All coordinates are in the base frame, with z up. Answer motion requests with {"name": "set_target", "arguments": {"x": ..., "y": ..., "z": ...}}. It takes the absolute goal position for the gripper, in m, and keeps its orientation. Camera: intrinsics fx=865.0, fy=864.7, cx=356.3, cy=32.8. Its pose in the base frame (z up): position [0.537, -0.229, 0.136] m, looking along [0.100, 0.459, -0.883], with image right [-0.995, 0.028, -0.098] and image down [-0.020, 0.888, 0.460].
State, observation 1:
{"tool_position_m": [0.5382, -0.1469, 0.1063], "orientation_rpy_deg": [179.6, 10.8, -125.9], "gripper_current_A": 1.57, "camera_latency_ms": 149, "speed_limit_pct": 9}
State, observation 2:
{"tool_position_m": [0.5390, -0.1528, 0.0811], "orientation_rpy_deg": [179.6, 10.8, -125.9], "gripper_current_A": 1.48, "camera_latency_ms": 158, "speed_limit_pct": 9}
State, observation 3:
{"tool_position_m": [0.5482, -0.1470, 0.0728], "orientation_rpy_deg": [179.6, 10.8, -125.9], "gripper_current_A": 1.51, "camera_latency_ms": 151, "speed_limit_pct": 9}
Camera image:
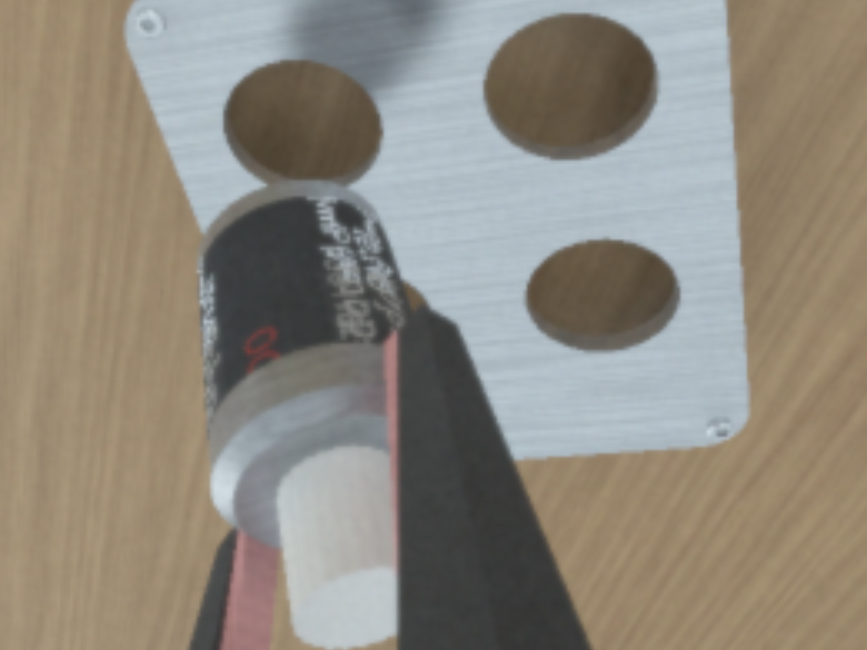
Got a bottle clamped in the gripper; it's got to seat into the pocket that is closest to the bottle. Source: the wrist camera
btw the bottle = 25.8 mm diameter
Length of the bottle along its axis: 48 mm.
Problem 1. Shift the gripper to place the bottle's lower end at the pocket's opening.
{"name": "set_target", "arguments": {"x": 0.5509, "y": -0.1473, "z": 0.0451}}

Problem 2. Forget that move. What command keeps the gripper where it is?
{"name": "set_target", "arguments": {"x": 0.5482, "y": -0.1470, "z": 0.0728}}
